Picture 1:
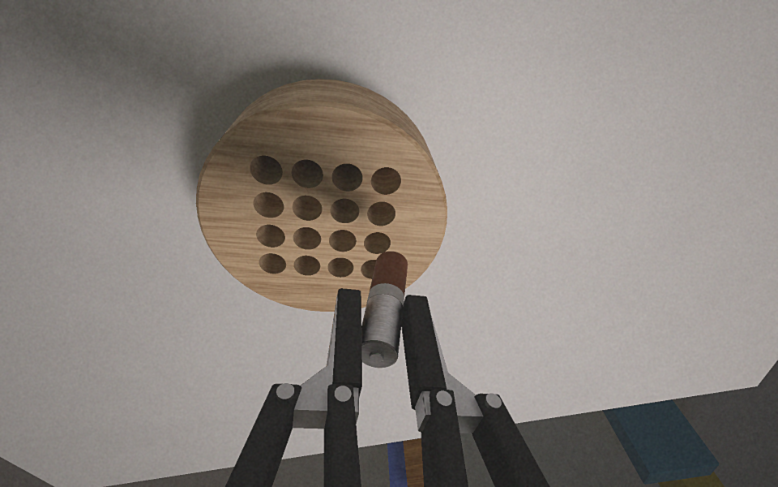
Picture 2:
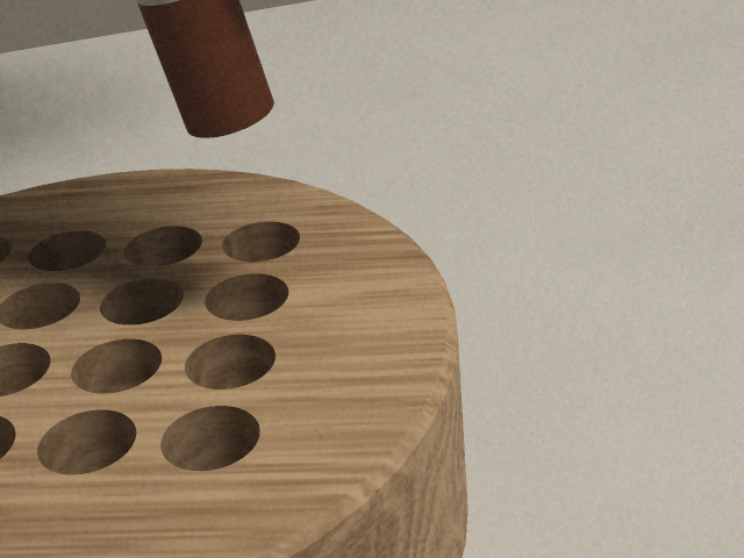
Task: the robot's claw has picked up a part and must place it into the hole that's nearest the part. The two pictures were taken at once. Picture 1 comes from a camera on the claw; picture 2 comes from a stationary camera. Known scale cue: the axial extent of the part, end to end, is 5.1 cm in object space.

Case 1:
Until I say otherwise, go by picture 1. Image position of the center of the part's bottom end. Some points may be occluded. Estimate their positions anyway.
[391, 263]
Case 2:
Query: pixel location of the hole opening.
[381, 214]
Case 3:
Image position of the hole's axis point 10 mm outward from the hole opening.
[382, 224]
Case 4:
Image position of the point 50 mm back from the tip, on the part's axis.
[376, 355]
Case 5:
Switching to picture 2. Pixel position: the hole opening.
[246, 296]
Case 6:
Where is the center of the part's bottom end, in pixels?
[231, 117]
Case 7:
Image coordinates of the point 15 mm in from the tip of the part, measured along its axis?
[198, 28]
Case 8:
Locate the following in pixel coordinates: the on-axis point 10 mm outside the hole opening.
[238, 247]
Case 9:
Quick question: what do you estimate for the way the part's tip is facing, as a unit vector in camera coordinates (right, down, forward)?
[0.26, 0.82, 0.51]
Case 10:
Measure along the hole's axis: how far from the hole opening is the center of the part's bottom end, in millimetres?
35.7 mm
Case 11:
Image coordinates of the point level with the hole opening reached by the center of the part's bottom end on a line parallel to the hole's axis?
[262, 306]
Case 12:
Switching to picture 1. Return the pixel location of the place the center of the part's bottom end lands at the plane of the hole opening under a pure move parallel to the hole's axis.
[386, 220]
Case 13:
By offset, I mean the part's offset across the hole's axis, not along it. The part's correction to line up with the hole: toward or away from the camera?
Toward
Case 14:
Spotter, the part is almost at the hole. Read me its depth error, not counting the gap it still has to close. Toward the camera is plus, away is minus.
-4.0 mm
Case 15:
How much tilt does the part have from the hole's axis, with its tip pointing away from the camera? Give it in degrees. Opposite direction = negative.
3
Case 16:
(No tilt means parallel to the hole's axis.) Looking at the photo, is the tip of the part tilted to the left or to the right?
To the right.
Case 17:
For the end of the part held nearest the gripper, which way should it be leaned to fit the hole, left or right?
right
